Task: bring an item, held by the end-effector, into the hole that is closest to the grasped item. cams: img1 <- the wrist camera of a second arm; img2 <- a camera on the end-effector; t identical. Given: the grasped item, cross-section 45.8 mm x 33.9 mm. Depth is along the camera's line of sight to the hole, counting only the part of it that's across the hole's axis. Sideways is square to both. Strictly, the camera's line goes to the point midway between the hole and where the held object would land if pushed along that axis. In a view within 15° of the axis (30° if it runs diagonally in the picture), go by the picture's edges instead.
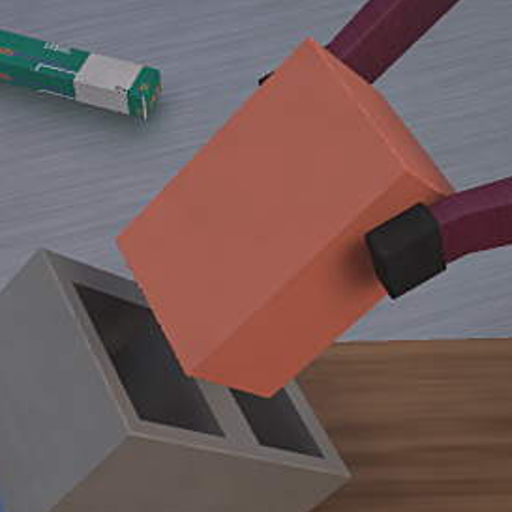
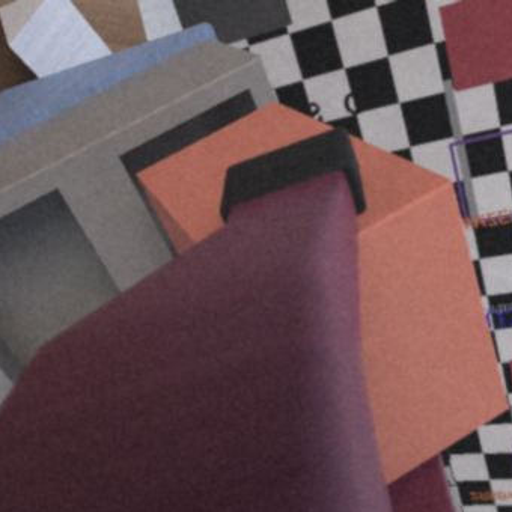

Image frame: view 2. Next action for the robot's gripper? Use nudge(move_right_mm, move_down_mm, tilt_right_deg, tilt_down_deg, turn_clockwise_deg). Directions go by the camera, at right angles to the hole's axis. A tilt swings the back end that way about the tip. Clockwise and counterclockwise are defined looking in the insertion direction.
nudge(0.1, 0.2, 0, 0, 0)
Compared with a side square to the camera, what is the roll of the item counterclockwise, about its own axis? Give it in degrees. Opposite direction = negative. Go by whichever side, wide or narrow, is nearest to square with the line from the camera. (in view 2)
-22
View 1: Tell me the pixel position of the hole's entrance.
[149, 360]
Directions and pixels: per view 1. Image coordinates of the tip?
[191, 320]
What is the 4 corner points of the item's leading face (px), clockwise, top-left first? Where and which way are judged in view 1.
[116, 242], [196, 274], [266, 397], [186, 375]
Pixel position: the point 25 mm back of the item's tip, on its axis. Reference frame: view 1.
[258, 256]
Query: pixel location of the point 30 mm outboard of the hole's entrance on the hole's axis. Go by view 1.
[226, 285]
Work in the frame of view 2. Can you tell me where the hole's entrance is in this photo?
[224, 207]
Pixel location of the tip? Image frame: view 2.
[246, 227]
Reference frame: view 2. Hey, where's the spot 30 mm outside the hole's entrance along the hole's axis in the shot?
[267, 246]
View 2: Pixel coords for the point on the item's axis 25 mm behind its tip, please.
[286, 263]
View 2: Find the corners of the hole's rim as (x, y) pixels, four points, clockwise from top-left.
[118, 156], [249, 87], [314, 251], [203, 313]
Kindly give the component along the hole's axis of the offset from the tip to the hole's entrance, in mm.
17 mm
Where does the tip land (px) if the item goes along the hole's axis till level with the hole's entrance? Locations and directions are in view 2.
[224, 207]
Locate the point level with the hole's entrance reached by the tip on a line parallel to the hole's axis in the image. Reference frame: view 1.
[150, 361]
